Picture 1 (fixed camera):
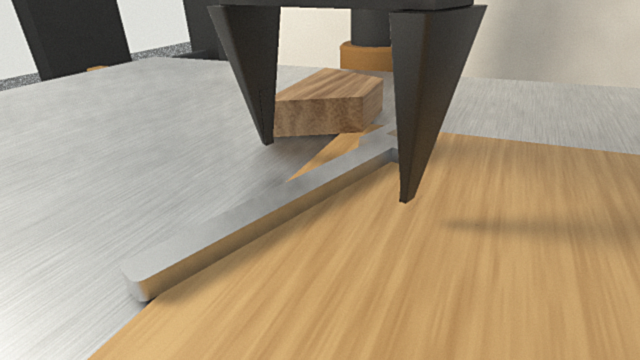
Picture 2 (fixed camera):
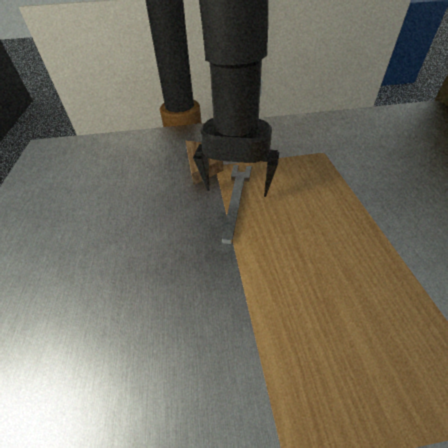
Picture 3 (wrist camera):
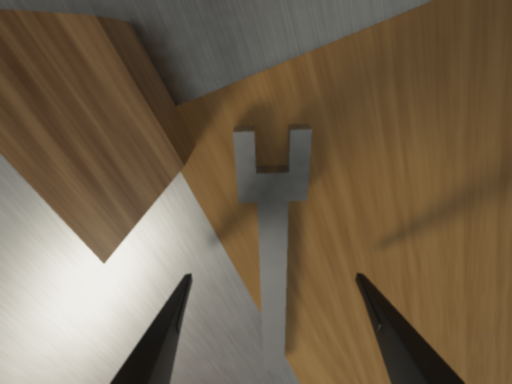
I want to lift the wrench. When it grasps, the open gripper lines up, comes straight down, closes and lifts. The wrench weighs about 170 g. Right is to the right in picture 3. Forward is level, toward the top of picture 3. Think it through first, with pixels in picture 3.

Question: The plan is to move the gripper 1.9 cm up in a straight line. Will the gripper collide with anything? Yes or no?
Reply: Path of the gripper's tip: [274, 276] to [276, 308]
Height above the table: 1.1 cm to 3.0 cm
Nothing is in the way.
Answer: No
